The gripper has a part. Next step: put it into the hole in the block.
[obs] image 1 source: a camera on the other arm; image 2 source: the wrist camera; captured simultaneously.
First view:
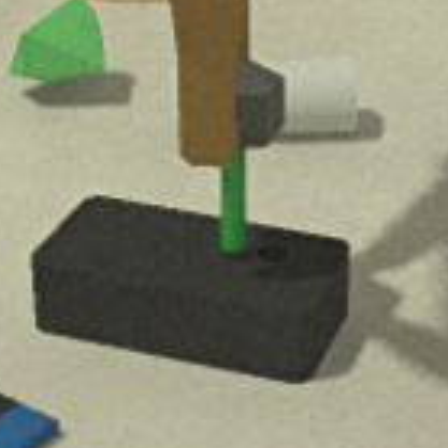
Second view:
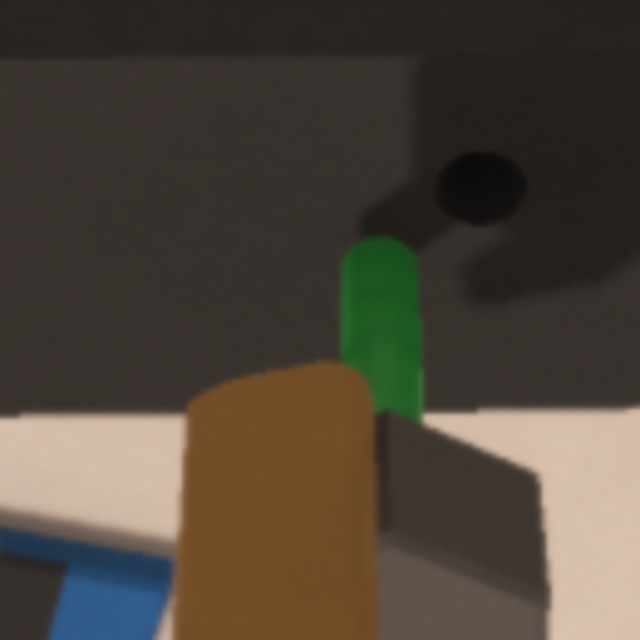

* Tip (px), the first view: (233, 244)
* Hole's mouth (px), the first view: (272, 253)
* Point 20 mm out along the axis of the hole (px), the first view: (273, 146)
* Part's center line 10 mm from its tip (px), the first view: (233, 191)
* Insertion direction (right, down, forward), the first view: [-0.02, 0.88, 0.47]
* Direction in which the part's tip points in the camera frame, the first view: [-0.02, 0.88, 0.47]
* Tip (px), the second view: (379, 267)
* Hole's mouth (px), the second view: (480, 189)
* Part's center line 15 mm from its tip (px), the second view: (384, 449)
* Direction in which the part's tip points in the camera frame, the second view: [-0.02, -0.65, 0.76]
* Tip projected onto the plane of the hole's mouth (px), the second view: (379, 240)
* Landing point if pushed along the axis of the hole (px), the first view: (233, 257)
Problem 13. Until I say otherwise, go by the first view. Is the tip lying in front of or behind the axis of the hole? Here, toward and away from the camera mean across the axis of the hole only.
In front
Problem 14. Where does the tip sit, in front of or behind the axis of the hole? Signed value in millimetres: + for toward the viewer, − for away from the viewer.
+1.4
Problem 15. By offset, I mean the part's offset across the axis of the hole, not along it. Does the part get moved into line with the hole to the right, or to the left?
right
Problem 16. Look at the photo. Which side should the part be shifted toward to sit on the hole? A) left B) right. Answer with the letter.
B
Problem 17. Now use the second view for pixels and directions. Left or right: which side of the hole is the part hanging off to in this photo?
left
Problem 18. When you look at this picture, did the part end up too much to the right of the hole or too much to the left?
left
